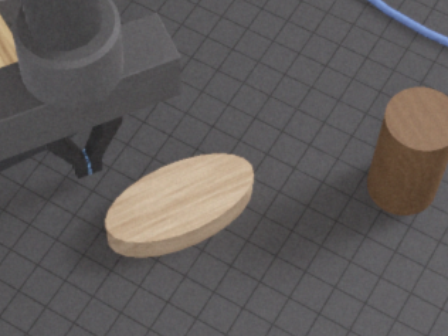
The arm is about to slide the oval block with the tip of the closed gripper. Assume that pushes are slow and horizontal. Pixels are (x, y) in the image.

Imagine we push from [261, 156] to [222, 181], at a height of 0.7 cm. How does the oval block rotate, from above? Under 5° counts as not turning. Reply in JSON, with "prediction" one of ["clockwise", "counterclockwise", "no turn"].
{"prediction": "no turn"}
